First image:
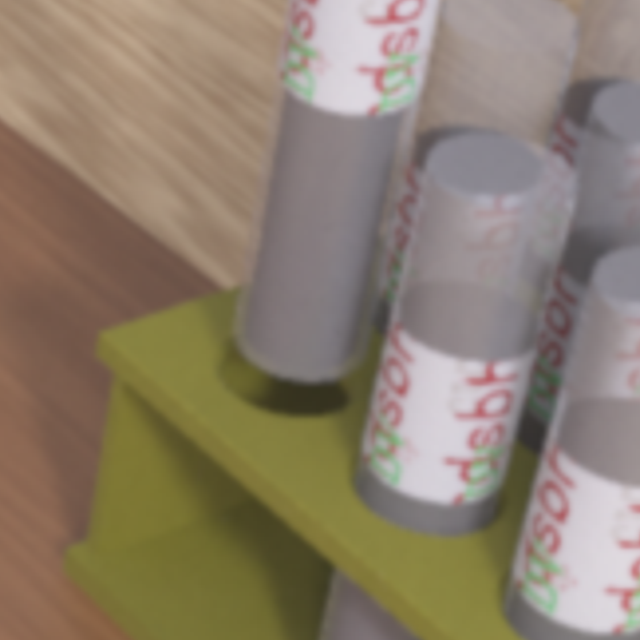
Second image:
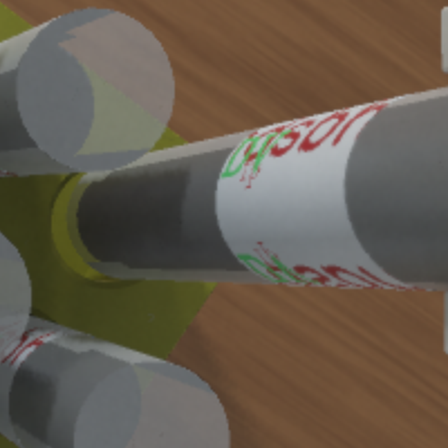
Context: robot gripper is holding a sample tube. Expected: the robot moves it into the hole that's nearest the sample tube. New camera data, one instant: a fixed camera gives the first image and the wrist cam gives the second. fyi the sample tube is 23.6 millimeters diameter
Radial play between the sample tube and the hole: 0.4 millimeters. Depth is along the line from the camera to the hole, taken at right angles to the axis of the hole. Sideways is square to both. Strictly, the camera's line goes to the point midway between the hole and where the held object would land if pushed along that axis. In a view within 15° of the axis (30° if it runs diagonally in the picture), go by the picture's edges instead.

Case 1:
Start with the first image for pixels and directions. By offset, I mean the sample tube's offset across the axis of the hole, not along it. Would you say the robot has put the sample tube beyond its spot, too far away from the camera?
No

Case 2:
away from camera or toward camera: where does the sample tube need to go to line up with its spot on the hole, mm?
away from camera, 1.2 mm

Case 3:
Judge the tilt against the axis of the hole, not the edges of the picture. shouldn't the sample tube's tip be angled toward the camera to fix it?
yes

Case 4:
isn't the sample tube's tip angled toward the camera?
no

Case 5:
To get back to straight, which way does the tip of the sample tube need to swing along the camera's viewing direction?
Toward the camera

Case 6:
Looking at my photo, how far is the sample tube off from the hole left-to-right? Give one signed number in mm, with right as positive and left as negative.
+0.8 mm
